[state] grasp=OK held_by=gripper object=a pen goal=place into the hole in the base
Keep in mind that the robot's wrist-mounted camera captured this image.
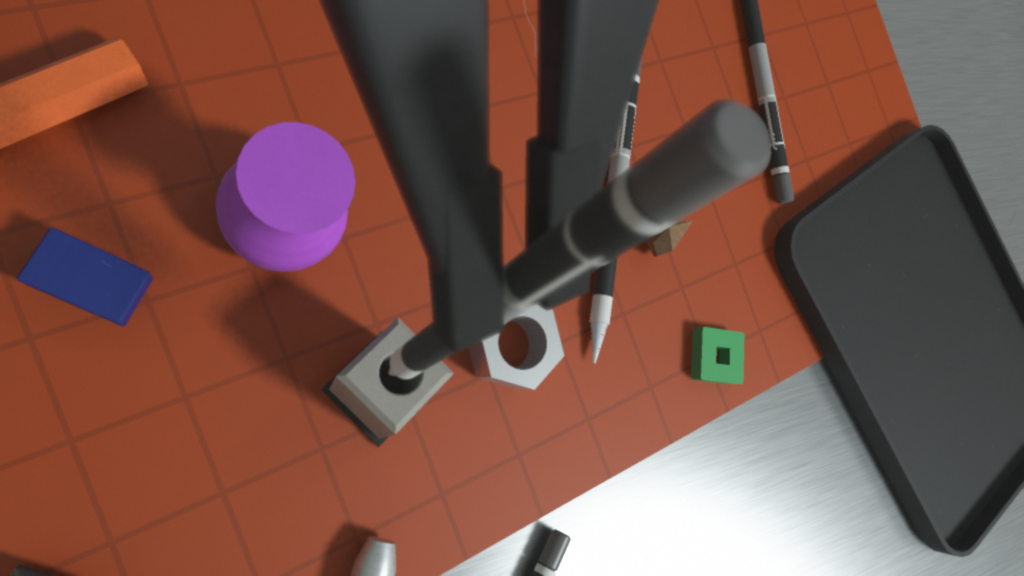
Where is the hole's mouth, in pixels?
x=400, y=372

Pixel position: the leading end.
x=390, y=373

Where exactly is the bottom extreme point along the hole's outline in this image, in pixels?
x=399, y=394

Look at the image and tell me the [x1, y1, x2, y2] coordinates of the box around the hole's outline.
[379, 351, 422, 394]

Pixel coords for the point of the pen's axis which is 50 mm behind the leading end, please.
x=443, y=337

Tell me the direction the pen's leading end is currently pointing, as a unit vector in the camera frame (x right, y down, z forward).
[-0.39, 0.27, 0.88]

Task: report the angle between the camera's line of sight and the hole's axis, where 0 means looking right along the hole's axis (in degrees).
11 degrees

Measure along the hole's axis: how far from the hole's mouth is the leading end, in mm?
Hard to tell from nearly end-on: about 2 to 25 mm. A side view would settle it.

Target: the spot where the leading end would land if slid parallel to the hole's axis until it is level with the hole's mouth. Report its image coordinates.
x=381, y=381

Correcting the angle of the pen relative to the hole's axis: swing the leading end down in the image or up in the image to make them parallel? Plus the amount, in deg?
Up, 3 degrees

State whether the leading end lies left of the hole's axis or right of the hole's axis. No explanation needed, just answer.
Left

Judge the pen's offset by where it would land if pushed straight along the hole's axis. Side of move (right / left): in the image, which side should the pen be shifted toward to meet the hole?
Right

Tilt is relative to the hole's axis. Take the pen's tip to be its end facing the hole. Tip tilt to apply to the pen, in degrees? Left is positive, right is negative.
-6°

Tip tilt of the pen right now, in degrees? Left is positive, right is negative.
+6°

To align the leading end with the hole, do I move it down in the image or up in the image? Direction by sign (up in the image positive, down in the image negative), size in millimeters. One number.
3

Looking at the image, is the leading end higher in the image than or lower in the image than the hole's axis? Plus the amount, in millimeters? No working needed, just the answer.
Lower, 3 mm
